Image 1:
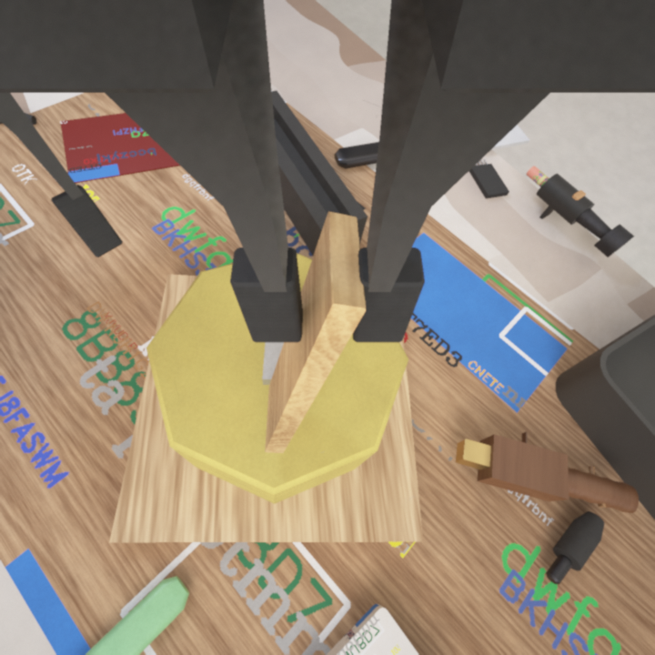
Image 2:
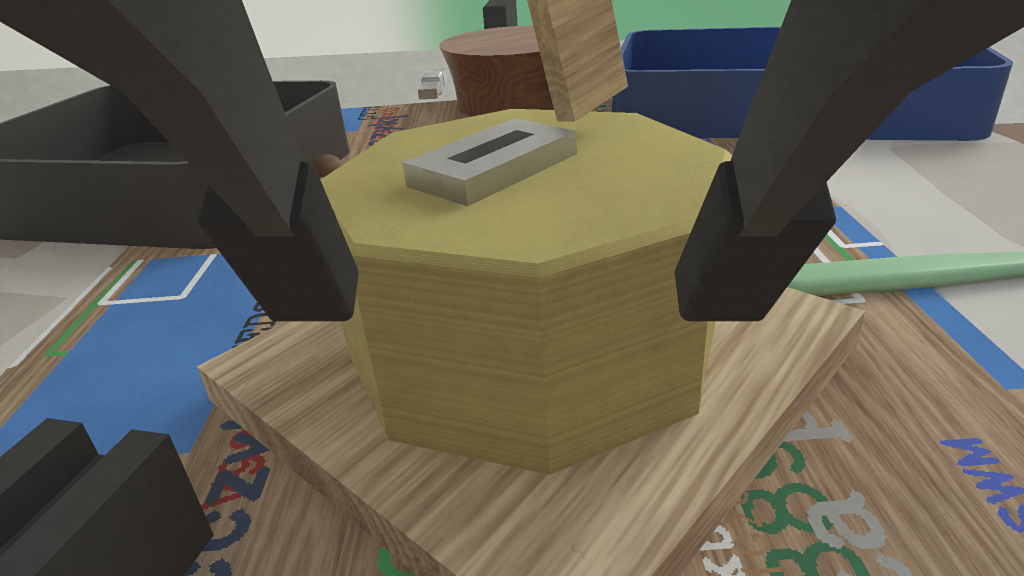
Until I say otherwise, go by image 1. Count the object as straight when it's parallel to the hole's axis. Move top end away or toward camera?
toward
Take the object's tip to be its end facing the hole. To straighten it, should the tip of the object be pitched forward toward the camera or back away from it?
The tip should be pitched back away from the camera.
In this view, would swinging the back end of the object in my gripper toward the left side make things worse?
No
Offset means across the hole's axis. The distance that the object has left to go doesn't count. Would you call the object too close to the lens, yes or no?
Yes
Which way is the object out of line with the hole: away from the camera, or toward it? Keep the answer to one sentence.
It is out of line toward the camera.
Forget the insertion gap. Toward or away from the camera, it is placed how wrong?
Too much toward the camera
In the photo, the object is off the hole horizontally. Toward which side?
The left side
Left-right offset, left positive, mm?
4 mm
